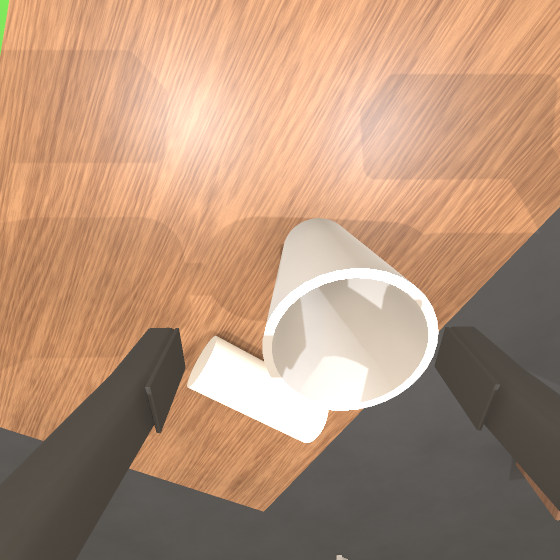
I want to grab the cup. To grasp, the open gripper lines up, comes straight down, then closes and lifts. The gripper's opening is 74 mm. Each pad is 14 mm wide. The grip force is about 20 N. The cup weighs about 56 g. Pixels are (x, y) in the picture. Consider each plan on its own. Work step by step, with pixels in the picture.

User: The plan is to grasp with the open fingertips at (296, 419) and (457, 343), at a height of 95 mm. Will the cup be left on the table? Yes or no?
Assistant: Way in: clear.
The fingers overlap it by 5 mm from their tips.
They only catch its edge, so the first finger pushes it aside.
Answer: Yes

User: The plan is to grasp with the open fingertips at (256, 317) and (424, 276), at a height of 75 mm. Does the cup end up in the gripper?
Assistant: Way in: clear.
The fingers overlap it by 26 mm from their tips.
Width at the pads: 62 mm
Once gripped, the pads press on it about 5° from head-on.
Weight: about 56 g
Center of mass: (328, 285), 7 mm horizontally from the middle of where it's gripped
The pads can hold that.
Answer: Yes

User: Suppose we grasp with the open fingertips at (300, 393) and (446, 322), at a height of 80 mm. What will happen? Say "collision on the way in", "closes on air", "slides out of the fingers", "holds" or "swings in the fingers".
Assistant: Way in: clear.
The fingers overlap it by 20 mm from their tips.
They meet a corner or a slope.
That's too steep for friction to hold.
Answer: slides out of the fingers
